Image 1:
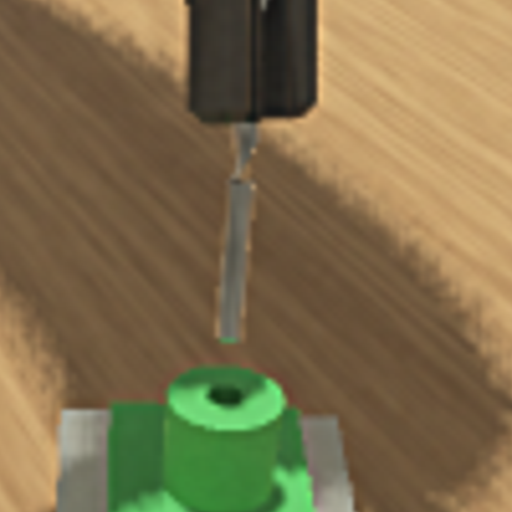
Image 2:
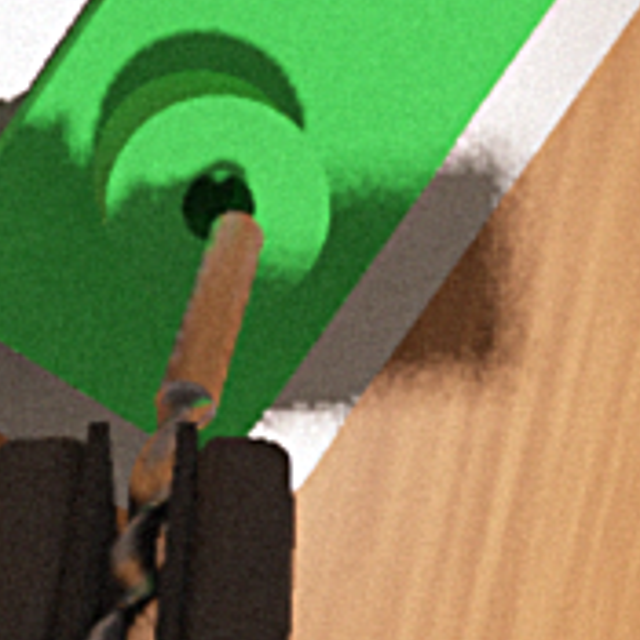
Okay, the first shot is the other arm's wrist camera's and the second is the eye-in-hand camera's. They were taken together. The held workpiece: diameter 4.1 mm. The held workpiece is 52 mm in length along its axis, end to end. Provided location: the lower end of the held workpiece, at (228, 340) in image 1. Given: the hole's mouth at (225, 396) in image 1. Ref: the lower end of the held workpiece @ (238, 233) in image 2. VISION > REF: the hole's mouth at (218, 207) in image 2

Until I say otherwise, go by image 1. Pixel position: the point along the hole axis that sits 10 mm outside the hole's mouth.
(230, 340)
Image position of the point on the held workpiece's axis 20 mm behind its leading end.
(239, 204)
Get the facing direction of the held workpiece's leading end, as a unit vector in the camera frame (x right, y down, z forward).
[-0.05, 0.98, 0.20]
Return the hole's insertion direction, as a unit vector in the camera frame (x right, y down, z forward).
[0.00, 0.80, 0.60]
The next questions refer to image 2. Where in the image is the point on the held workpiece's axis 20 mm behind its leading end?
(193, 381)
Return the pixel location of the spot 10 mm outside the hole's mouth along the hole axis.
(233, 231)
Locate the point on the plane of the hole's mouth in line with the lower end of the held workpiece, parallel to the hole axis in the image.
(223, 209)
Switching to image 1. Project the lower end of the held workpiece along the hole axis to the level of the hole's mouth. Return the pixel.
(222, 396)
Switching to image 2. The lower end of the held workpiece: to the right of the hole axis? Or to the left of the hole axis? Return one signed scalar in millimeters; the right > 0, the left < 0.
0
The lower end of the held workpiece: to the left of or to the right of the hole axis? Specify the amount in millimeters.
0 mm
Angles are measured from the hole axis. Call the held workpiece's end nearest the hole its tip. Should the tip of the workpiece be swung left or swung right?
It should be swung left.
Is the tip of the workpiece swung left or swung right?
It's swung right.
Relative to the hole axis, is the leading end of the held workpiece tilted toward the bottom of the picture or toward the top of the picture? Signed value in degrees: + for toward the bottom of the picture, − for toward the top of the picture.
-19
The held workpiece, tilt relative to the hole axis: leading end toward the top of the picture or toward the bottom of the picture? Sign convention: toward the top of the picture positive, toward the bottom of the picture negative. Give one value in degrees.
19
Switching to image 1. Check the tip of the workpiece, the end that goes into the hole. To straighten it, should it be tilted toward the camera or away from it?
Away from it
